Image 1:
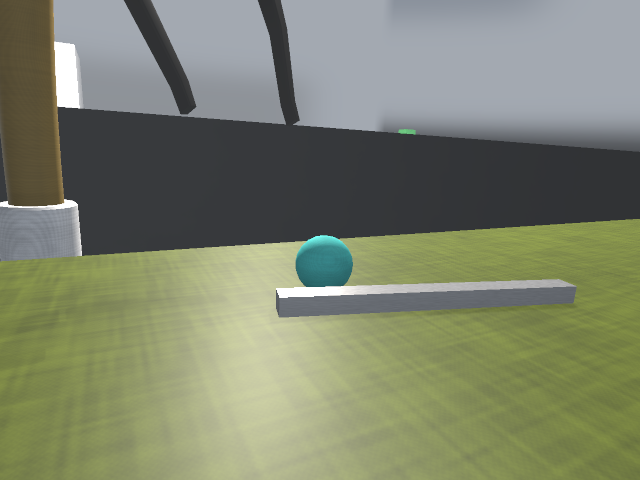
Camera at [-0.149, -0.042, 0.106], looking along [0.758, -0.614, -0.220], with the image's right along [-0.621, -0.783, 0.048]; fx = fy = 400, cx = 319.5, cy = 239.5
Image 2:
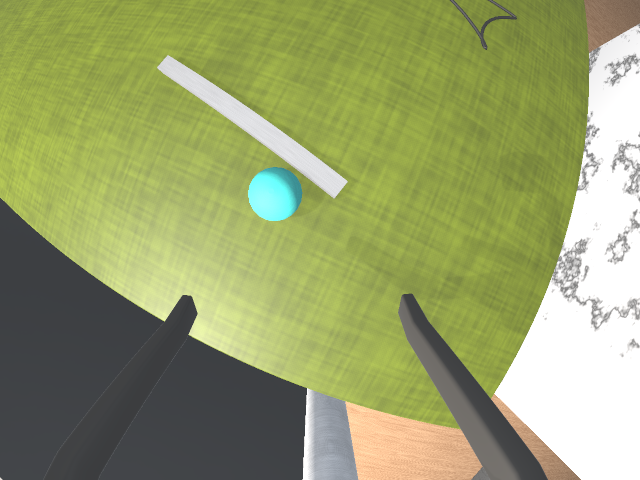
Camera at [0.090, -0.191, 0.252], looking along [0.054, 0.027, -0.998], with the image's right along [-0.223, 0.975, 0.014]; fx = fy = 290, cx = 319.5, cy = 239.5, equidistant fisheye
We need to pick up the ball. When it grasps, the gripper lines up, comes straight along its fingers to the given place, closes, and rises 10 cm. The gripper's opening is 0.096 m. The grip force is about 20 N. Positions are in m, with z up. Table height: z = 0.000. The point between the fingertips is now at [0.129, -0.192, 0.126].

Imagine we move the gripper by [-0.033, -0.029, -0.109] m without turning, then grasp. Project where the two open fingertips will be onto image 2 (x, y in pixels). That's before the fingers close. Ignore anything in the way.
[222, 224] and [337, 221]

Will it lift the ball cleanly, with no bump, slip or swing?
No

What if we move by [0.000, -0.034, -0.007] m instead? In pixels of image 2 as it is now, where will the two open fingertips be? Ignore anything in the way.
[145, 283] and [327, 286]

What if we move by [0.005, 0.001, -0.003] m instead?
[198, 314] and [396, 313]

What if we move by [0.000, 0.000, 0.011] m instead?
[185, 312] and [406, 311]

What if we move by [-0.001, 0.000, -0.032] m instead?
[216, 289] and [384, 288]

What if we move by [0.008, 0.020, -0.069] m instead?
[259, 296] and [396, 293]

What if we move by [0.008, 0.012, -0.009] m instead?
[221, 321] and [412, 318]

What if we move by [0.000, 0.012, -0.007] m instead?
[222, 308] and [417, 304]

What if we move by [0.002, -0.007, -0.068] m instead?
[223, 279] and [360, 278]
